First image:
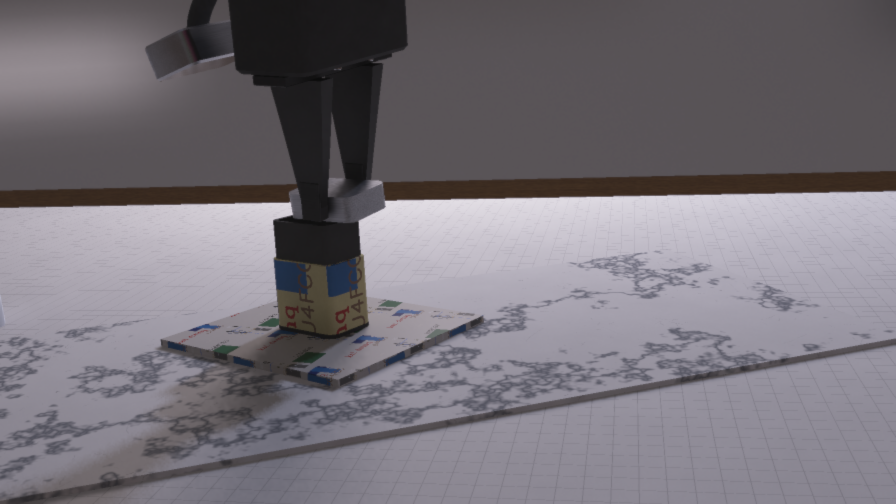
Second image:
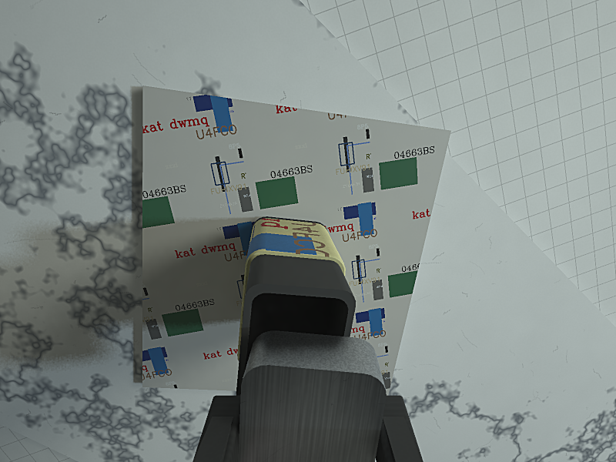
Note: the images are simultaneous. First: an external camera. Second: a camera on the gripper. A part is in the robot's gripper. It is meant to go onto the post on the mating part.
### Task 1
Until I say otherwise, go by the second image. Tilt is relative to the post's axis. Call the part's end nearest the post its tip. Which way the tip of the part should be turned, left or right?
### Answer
It should be turned to the left.
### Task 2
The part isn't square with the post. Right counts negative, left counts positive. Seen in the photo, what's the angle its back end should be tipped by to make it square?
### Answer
-6.6°
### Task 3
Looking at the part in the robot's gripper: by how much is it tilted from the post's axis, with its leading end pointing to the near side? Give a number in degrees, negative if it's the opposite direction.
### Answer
-1.2
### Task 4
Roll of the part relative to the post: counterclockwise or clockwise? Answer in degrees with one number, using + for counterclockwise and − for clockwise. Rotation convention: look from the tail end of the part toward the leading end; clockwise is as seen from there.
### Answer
2.7
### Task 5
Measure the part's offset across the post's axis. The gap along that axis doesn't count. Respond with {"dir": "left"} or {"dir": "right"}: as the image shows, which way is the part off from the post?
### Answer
{"dir": "right"}
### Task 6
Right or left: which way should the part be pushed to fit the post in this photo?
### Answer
It should be pushed to the left.
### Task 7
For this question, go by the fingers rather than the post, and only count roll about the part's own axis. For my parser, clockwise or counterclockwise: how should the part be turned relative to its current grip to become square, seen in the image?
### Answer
counterclockwise
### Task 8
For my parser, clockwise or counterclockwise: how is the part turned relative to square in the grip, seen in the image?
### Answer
clockwise
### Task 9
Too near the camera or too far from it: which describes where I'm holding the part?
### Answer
Too far from it.
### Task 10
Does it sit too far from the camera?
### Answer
Yes.
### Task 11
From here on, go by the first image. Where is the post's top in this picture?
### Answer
[315, 218]
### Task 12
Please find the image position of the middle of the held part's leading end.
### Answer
[339, 212]
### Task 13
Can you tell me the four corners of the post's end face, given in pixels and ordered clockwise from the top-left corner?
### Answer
[269, 220], [307, 211], [361, 216], [324, 226]
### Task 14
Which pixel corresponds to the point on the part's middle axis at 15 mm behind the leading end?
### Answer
[335, 189]
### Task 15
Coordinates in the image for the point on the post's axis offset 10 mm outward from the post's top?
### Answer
[314, 203]
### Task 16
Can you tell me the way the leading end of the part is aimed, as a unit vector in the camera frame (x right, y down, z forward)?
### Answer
[0.12, 0.94, 0.31]
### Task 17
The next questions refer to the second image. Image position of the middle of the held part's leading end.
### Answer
[308, 405]
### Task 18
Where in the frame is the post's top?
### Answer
[293, 356]
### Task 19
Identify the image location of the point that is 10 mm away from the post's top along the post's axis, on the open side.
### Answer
[295, 377]
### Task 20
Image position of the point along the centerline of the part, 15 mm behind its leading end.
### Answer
[307, 445]
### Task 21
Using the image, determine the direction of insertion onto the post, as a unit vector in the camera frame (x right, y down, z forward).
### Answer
[-0.09, -0.29, 0.95]
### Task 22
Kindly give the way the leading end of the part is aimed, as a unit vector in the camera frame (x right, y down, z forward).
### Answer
[0.02, -0.28, 0.96]
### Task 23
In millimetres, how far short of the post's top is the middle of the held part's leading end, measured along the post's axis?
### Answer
4.1 mm
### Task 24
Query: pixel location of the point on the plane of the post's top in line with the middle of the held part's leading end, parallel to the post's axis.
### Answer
[307, 395]
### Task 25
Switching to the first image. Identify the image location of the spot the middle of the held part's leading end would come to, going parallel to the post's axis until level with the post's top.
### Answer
[339, 218]
